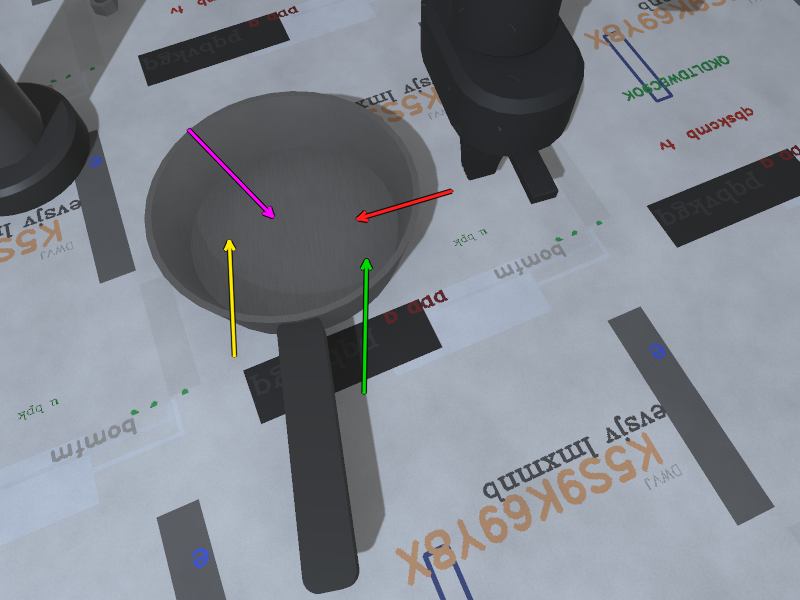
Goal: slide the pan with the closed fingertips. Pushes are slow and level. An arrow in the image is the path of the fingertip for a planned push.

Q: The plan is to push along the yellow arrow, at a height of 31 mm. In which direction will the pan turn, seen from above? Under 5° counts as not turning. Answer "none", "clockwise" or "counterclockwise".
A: clockwise
